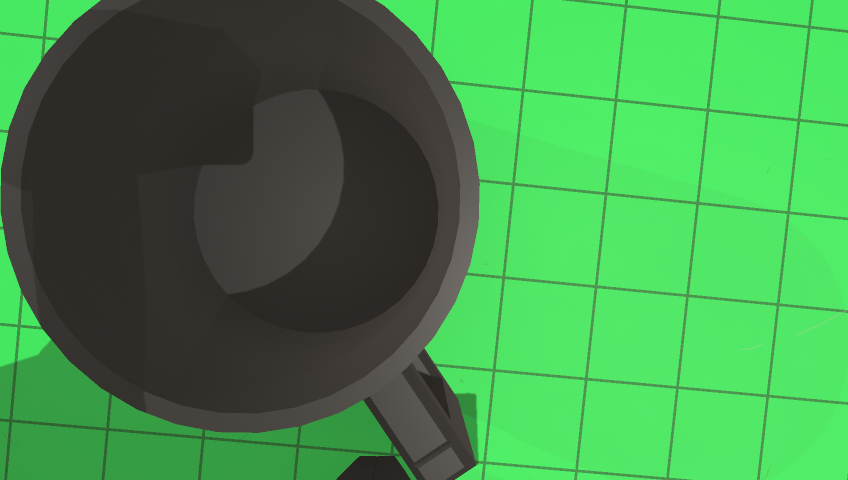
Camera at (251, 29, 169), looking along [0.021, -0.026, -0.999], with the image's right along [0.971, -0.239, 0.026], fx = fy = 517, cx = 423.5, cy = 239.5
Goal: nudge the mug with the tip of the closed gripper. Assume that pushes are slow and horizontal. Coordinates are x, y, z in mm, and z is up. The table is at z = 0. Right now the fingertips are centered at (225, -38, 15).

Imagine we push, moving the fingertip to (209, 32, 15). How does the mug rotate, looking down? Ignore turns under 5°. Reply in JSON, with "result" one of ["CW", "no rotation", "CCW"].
{"result": "CW"}

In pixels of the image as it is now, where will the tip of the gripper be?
(268, 253)

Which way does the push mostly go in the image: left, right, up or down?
up
